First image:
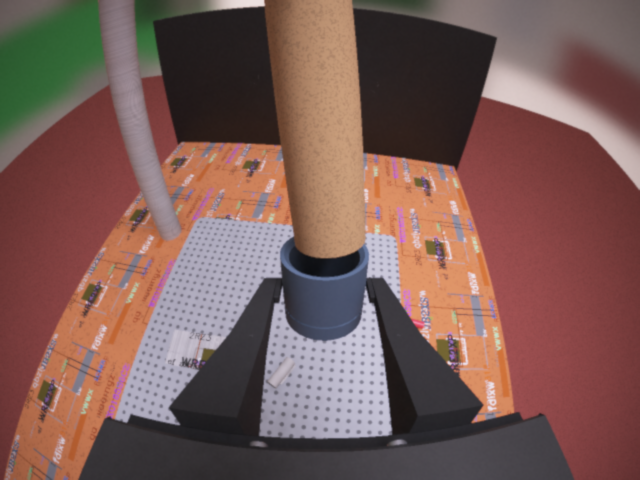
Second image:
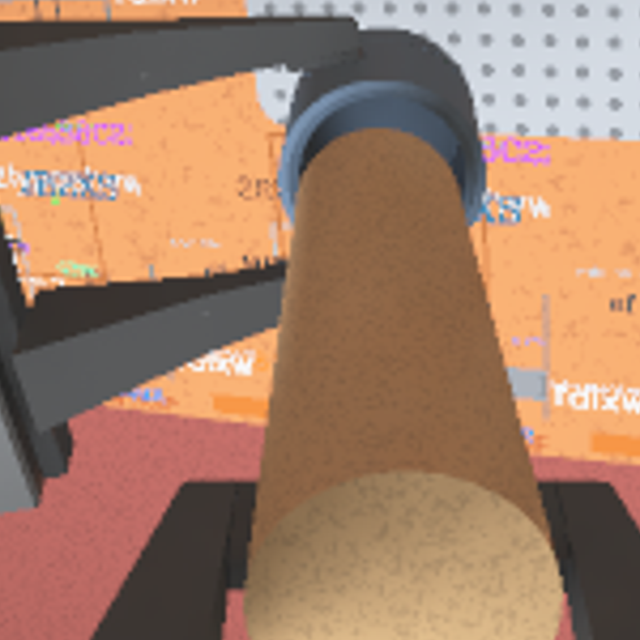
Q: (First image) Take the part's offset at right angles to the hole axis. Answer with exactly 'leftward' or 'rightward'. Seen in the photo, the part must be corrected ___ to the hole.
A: leftward

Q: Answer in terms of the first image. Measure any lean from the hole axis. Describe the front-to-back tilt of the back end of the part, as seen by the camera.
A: Leaning away from the camera

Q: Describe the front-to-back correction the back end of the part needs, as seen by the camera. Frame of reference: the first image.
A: Leaning toward the camera

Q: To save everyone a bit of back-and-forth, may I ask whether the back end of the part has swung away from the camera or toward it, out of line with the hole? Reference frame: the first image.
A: Away

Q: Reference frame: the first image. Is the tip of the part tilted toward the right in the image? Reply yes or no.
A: yes
